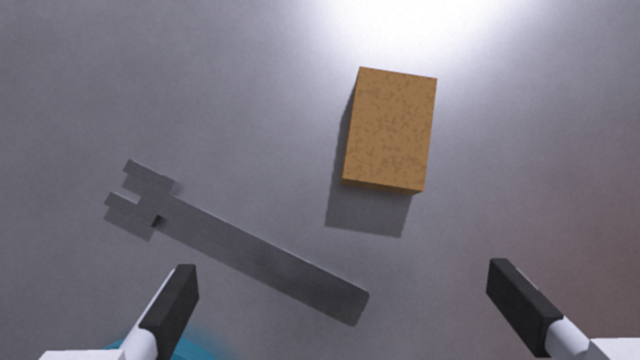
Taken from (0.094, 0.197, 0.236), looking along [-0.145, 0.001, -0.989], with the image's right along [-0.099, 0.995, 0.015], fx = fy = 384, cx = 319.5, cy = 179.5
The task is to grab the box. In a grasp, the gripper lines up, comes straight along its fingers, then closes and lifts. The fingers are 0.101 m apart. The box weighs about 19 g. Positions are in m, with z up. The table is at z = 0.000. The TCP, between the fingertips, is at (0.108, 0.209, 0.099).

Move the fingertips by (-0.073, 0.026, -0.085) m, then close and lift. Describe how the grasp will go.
It's held firmly, and lifts cleanly.

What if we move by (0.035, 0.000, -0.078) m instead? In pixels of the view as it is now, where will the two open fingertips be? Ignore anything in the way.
(232, 331) and (420, 327)

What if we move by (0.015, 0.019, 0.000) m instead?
(246, 332) and (540, 325)

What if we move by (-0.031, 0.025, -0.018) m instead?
(283, 203) and (530, 199)

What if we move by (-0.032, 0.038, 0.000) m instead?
(316, 201) and (594, 197)

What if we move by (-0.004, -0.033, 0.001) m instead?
(105, 259) and (395, 253)
